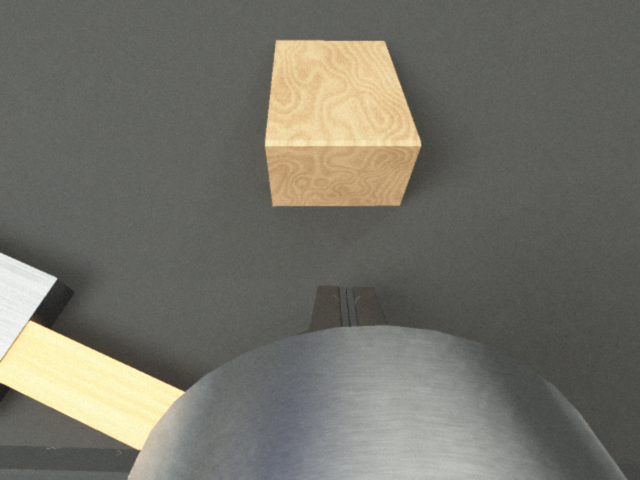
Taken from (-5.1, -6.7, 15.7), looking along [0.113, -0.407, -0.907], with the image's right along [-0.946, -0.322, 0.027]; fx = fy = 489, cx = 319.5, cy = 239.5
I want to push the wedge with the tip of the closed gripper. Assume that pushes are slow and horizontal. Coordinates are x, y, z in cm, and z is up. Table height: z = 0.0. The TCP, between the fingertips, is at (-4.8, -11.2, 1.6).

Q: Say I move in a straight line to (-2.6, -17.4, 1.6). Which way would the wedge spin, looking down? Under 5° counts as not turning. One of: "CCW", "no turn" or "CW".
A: no turn

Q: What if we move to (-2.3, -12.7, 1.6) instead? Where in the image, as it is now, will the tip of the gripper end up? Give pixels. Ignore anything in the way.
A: (285, 240)

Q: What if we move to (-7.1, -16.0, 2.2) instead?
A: (459, 188)

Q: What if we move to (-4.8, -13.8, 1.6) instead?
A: (368, 234)

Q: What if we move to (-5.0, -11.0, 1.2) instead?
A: (349, 317)

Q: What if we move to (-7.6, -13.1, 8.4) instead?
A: (546, 152)
